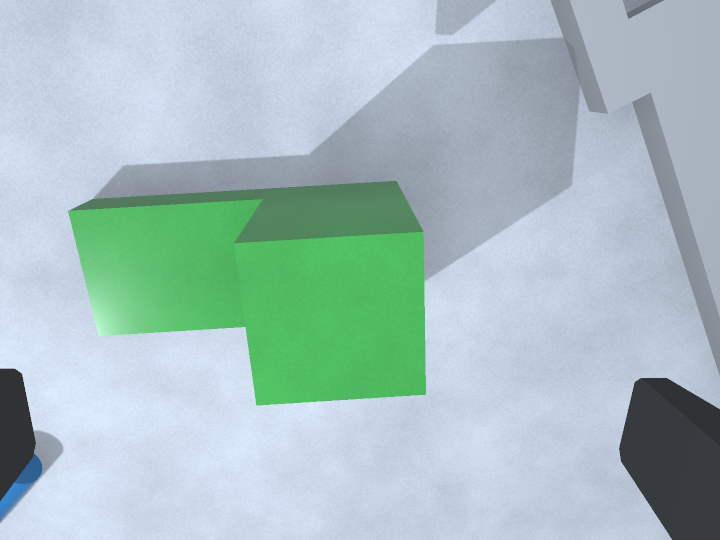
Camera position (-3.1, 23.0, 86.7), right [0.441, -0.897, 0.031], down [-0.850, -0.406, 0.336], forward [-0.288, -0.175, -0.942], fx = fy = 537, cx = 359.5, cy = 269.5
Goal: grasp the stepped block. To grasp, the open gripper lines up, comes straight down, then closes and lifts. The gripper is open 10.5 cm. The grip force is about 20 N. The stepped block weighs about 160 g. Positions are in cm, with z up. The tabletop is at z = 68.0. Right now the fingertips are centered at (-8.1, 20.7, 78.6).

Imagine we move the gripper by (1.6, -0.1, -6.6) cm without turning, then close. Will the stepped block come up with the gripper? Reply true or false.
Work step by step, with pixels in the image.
Open fingertips: (177, 228) and (546, 237)
Their height above the table: 4.0 cm
Way in: clear.
The fingers overlap it by 2.7 cm from their tips.
Width at the pads: 4.4 cm
Once gripped, the pads press on it head-on.
Weight: about 160 g
Center of mass: (291, 272), 2.3 cm horizontally from the middle of where it's gripped
The pads can hold that.
Answer: true

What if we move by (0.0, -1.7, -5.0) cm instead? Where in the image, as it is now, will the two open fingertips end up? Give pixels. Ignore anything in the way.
(197, 322) and (585, 329)

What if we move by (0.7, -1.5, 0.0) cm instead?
(124, 407) and (714, 414)

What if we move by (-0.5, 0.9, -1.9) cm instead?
(27, 356) and (532, 364)
